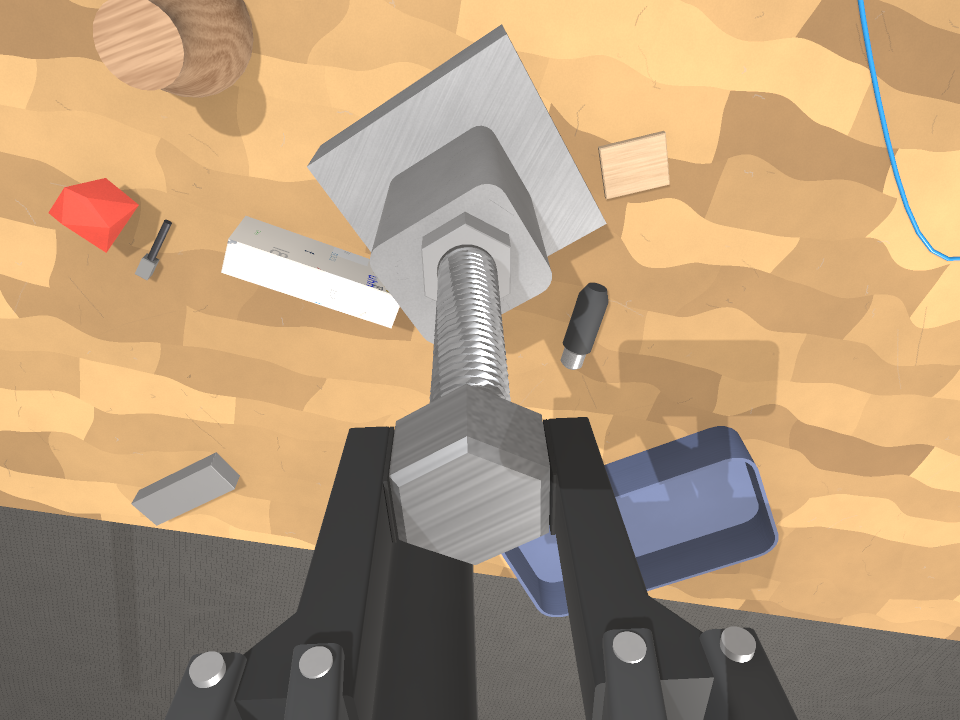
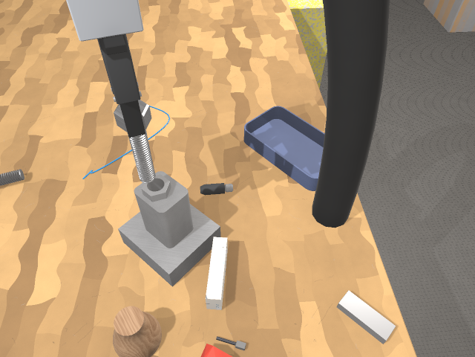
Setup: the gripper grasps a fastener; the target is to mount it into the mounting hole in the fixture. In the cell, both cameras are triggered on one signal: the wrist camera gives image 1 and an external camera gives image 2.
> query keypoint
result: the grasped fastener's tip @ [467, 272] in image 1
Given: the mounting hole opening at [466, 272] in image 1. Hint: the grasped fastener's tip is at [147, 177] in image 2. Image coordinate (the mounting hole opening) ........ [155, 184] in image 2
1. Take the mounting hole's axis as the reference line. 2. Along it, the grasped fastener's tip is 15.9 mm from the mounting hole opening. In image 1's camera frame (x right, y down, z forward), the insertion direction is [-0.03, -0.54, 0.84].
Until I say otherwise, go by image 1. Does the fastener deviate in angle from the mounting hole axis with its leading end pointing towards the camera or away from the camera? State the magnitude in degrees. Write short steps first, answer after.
If it were straight, the fastener would be seen about 25° from end-on
It's seen about 26° from end-on
Its tail end leans 26 - 25 = 1° away from the camera, so its leading end points towards the camera
=> towards, 1°

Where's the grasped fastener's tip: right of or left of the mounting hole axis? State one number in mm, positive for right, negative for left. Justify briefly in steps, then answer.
Leading end at [467, 272], mounting hole at [466, 272]
Gap along the axis ≈ 15.9 mm
Pushed straight in, it lands at [467, 253]
Its miss has a component of 1.0 px right
Scale that way ≈ 2.82 px/mm
Offset = 1.0 / 2.82 = 0.4 mm
=> 0.4

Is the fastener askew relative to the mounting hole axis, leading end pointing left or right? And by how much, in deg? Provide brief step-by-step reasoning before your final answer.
Leading end at [467, 272]
50 mm back along its center line: [469, 355]
If it were straight, that would be at [470, 353]
The difference has a component of 1.0 px left
At about 3.73 px/mm, that's 1.0 / 3.73 = 0.3 mm
Its tail end leans asin(0.3 / 50) = 0° that way
=> 0°

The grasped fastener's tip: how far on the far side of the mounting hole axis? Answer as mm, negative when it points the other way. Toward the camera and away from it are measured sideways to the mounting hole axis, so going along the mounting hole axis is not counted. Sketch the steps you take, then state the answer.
Image 1: leading end at [467, 272], mounting hole at [466, 272]
Image 2: leading end at [147, 177], mounting hole at [155, 184]
Let g be the gap along the axis, d the offset away from image 1's camera, and s the offset to the right in image 1
s ≈ 0.4 mm
In image 1 it looks 0.2 mm out along the axis: 0.43 g + 0.9 d = 0.2
In image 2 it looks 10.7 mm out along the axis: 0.66 g + 0.01 d + 0.75 s = 10.7
Solving: g = 15.9 mm, d = -7.4 mm
=> -7.4
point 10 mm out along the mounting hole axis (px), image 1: [467, 284]
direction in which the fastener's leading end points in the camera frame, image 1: [-0.02, -0.55, 0.83]
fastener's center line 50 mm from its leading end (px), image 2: [140, 148]
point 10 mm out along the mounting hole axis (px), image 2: [154, 179]
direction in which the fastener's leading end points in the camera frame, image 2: [-0.02, 0.66, 0.75]
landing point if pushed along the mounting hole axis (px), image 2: [149, 185]
